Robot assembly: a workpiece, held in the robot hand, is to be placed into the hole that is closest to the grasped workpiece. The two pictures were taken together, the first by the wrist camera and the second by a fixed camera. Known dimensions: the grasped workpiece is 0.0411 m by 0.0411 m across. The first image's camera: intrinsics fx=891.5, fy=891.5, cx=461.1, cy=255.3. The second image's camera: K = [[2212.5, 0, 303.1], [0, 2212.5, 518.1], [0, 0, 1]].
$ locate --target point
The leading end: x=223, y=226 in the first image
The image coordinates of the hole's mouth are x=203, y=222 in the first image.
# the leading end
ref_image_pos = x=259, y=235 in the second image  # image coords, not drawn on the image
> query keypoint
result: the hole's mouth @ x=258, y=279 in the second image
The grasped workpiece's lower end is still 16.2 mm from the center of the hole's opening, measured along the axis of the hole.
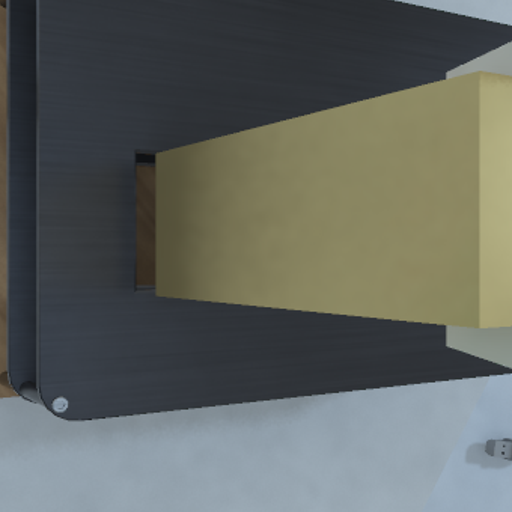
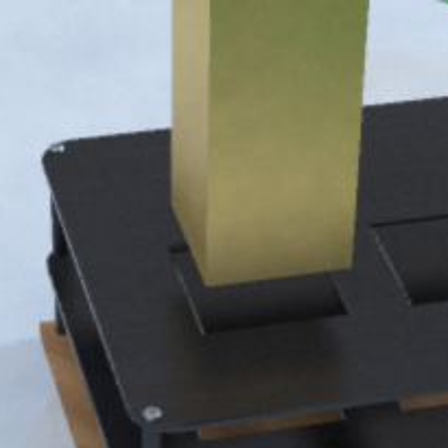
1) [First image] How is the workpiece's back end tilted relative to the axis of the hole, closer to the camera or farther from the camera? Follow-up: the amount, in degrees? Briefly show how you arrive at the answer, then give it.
If it were straight, the workpiece would be seen about 24° from end-on
It's seen about 24° from end-on
Its back end leans 24 - 24 = 0°
Answer: 0°
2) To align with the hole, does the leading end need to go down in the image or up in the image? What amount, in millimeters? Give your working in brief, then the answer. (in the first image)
Leading end at x=223, y=226, hole at x=203, y=222
Gap along the axis ≈ 16.2 mm
Pushed straight in, it lands at x=202, y=227
Its miss has a component of 4.5 px down in the image
Scale that way ≈ 3.16 px/mm
Offset = 4.5 / 3.16 = 1.4 mm
Answer: up, 1.4 mm
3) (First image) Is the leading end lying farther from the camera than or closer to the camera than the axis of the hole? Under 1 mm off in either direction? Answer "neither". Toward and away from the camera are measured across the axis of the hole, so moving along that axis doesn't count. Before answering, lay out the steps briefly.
The first image: leading end at x=223, y=226, hole at x=203, y=222
The second image: leading end at x=259, y=235, hole at x=258, y=279
Let g be the gap along the axis, d the offset away from the first image's camera, and s the offset downward in the first image
s ≈ 1.4 mm
In the first image it looks 5.6 mm out along the axis: 0.38 g + 0.92 d - 0.01 s = 5.6
In the second image it looks 12.3 mm out along the axis: 0.81 g + 0.21 d - 0.55 s = 12.3
Solving: g = 16.3 mm, d = -0.6 mm
Answer: neither
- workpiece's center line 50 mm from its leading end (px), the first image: x=303, y=221
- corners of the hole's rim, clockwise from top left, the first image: x=137, y=152, x=264, y=161, x=264, y=286, x=137, y=289
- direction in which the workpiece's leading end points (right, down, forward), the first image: [-0.62, 0.00, 0.78]
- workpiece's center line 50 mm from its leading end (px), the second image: x=265, y=78
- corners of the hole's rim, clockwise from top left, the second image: x=170, y=247, x=308, y=229, x=349, y=312, x=205, y=332
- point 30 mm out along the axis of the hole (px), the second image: x=261, y=190
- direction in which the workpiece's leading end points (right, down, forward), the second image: [-0.04, 0.74, 0.67]
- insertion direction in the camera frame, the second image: [-0.04, 0.74, 0.67]
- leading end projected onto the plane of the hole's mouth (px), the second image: x=258, y=282
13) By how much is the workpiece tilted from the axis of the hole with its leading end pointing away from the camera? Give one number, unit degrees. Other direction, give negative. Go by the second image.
0
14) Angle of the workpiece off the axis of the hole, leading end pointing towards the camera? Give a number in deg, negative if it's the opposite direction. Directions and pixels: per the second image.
0
